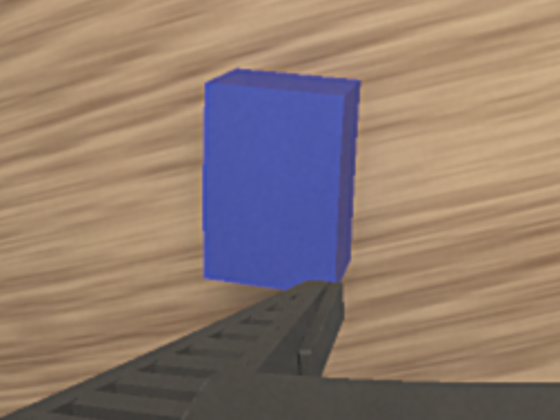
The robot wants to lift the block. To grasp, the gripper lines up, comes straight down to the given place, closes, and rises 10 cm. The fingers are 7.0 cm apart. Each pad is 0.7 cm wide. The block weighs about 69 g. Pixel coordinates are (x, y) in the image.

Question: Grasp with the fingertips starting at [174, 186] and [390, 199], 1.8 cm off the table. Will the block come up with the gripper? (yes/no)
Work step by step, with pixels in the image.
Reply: Way in: clear.
The fingers overlap it by 1.2 cm from their tips.
Width at the pads: 4.1 cm
Once gripped, the pads press on it head-on.
Weight: about 69 g
Center of mass: [281, 178], 0.4 cm horizontally from the middle of where it's gripped
The pads can hold that.
Answer: yes
